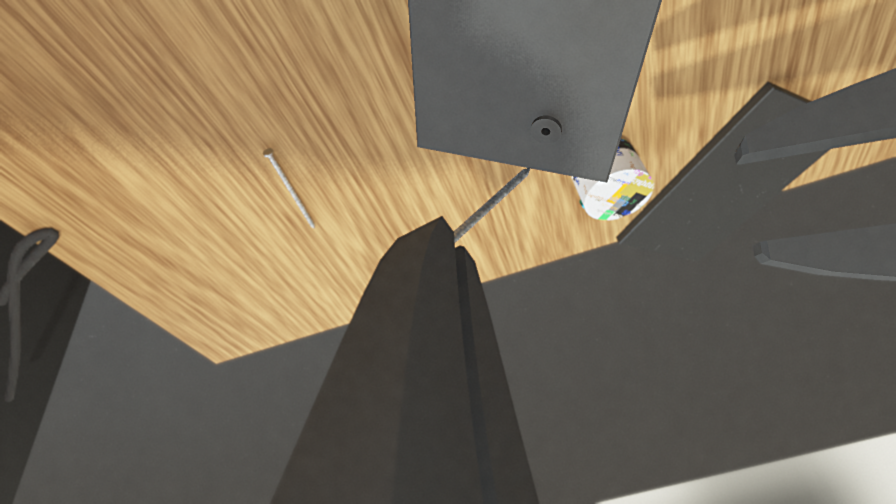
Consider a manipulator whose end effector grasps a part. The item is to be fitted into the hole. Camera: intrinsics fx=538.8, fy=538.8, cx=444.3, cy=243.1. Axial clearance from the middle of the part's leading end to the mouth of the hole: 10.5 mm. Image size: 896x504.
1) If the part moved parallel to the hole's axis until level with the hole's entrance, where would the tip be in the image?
(535, 148)
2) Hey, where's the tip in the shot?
(530, 167)
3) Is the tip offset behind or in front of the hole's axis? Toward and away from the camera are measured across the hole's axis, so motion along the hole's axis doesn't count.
behind
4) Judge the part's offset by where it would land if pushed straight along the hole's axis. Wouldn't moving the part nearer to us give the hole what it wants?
Yes
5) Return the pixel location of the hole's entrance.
(545, 131)
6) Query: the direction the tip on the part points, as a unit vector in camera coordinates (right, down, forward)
[0.55, -0.50, 0.66]
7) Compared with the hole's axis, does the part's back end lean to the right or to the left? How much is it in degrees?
left, 18 deg
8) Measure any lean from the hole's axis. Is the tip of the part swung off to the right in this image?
Yes.
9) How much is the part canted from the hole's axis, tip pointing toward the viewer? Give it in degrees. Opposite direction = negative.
-10
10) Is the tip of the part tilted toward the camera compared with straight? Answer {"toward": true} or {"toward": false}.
{"toward": false}
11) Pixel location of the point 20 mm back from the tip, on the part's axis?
(502, 193)
